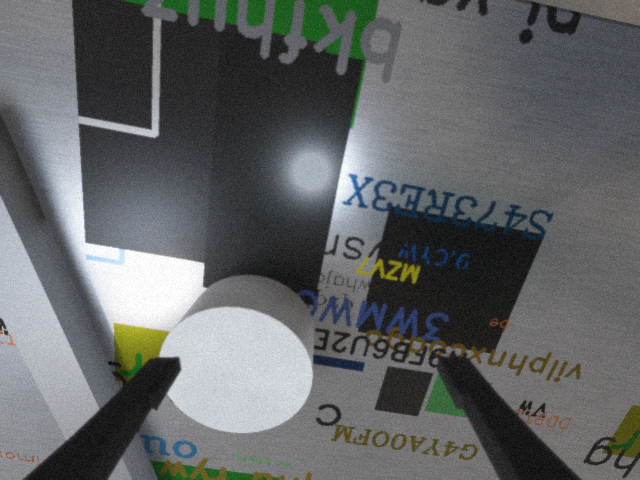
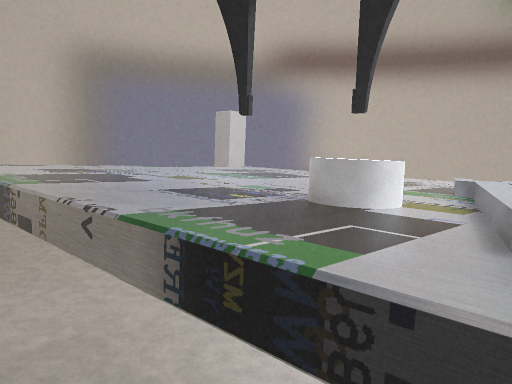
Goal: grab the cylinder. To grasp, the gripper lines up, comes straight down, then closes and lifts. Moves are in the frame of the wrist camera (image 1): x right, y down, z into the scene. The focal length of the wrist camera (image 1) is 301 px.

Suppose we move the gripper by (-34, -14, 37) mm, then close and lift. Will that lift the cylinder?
No

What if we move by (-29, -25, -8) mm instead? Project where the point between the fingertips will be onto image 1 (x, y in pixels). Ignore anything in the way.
(196, 278)

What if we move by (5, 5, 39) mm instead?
(324, 335)

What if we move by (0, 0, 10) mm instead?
(309, 349)
